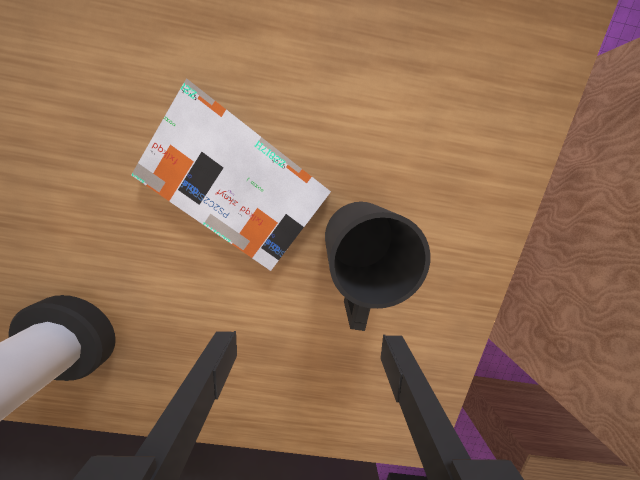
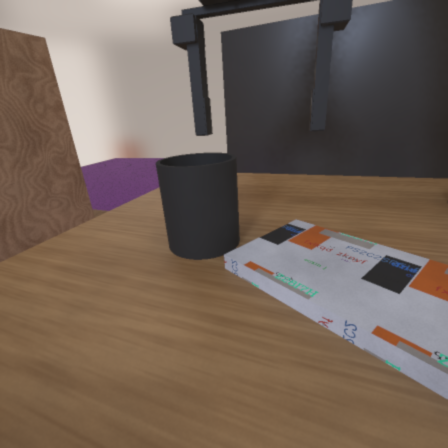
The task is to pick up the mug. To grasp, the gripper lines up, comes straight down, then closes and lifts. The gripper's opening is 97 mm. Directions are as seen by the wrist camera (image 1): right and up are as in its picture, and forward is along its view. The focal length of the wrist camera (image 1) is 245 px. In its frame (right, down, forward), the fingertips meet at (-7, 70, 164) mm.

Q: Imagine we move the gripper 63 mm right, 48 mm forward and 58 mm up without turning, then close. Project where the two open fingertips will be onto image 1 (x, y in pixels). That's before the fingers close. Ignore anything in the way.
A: (329, 252) and (440, 256)

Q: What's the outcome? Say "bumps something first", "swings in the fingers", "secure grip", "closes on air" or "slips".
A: bumps something first
